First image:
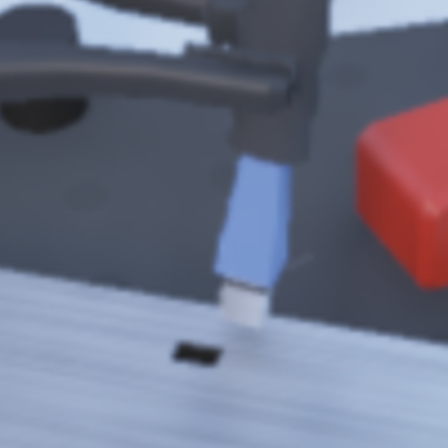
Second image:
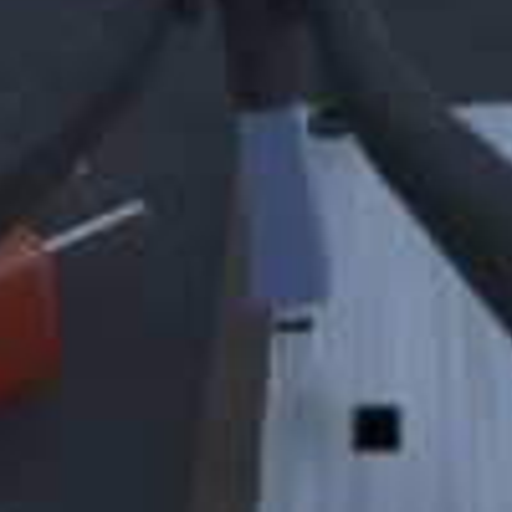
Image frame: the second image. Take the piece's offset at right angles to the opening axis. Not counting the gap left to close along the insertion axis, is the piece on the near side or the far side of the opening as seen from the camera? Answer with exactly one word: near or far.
far

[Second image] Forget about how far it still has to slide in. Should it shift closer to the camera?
Yes

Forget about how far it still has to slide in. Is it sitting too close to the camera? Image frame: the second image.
No

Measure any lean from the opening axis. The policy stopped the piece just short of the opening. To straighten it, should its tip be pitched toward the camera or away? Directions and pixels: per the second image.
Its tip should be pitched away from the camera.

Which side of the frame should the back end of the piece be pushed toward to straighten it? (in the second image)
Right

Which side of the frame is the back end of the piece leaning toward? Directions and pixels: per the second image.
Left

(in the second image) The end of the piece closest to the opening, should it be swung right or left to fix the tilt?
It should be swung left.

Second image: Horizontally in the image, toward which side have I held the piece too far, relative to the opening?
The left.

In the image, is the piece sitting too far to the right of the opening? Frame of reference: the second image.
No

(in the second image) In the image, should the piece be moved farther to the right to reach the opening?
Yes
